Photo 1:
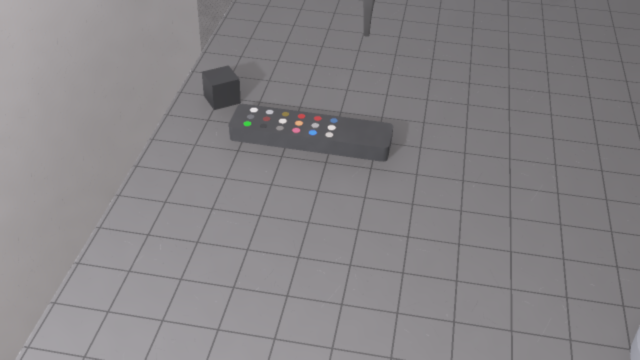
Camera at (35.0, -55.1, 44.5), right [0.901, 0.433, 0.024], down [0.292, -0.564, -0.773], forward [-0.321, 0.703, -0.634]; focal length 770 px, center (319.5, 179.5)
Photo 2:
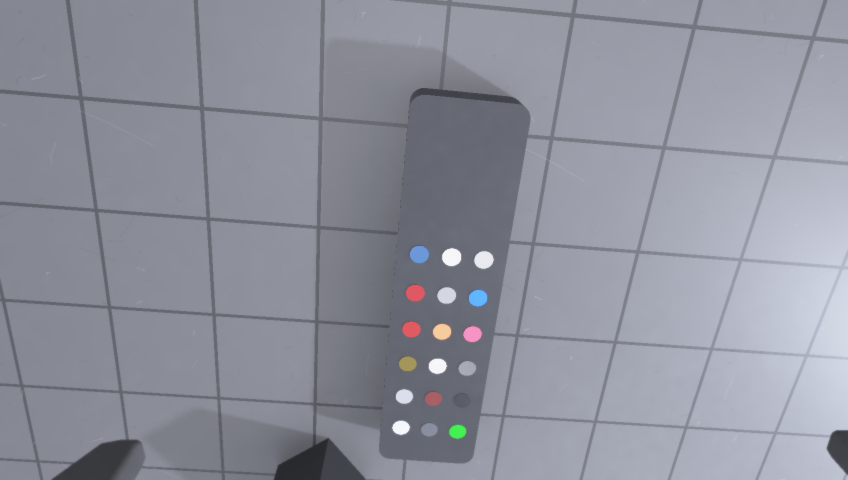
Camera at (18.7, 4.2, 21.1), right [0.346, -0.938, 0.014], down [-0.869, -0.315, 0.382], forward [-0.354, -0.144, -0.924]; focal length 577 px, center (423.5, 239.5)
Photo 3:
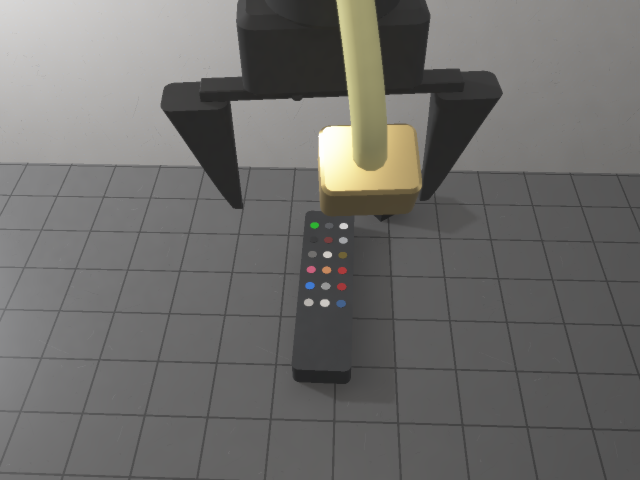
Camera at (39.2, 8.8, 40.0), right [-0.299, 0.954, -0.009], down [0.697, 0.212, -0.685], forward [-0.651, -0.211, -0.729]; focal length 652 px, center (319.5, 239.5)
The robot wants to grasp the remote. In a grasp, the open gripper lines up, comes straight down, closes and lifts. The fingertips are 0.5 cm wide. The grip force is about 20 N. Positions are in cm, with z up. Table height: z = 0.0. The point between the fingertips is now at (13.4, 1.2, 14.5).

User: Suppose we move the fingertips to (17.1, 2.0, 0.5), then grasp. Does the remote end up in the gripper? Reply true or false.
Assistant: false

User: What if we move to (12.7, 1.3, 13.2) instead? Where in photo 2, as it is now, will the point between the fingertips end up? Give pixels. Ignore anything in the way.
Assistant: (455, 421)

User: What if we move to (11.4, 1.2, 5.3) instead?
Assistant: (427, 281)

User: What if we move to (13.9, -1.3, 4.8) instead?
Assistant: (532, 227)

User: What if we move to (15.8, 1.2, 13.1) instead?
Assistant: (539, 263)

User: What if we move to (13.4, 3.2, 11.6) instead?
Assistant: (373, 309)
